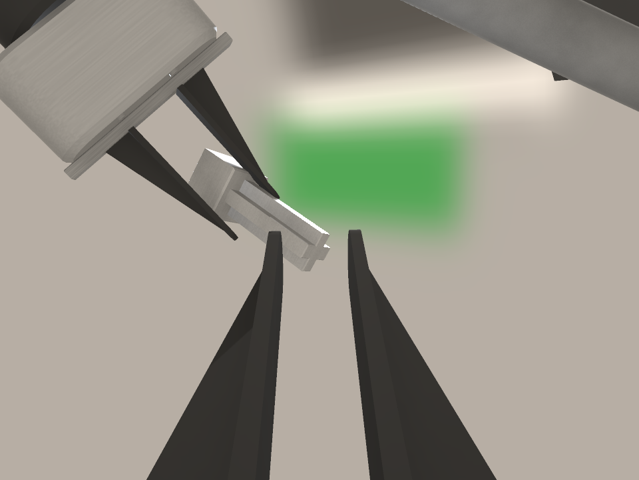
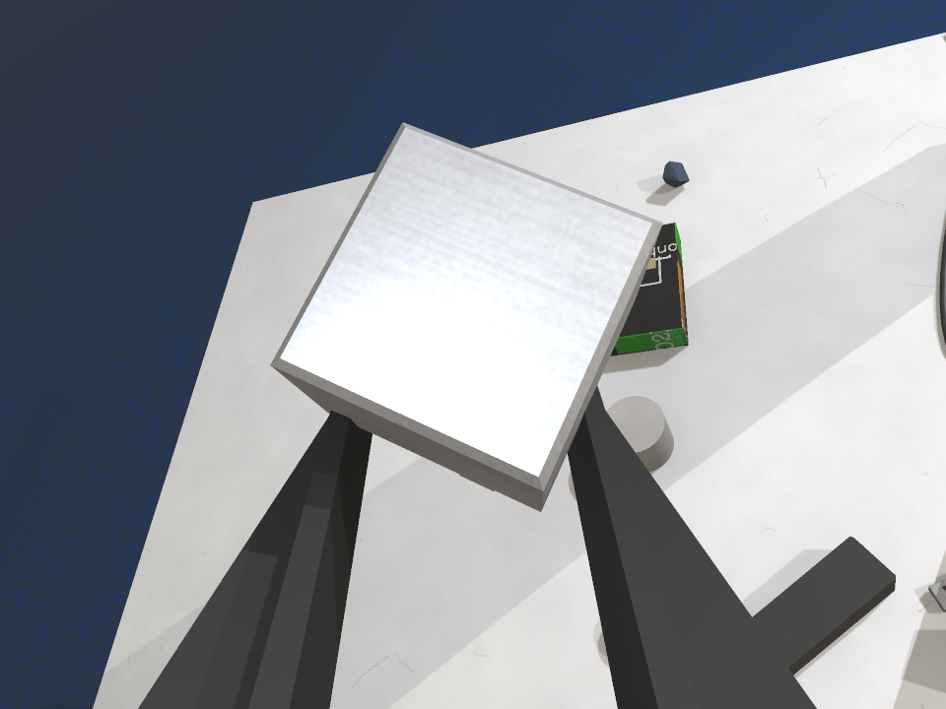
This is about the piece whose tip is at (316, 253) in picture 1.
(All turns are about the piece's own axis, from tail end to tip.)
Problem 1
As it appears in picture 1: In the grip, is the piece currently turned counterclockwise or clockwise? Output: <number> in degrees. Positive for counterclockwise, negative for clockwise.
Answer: 26
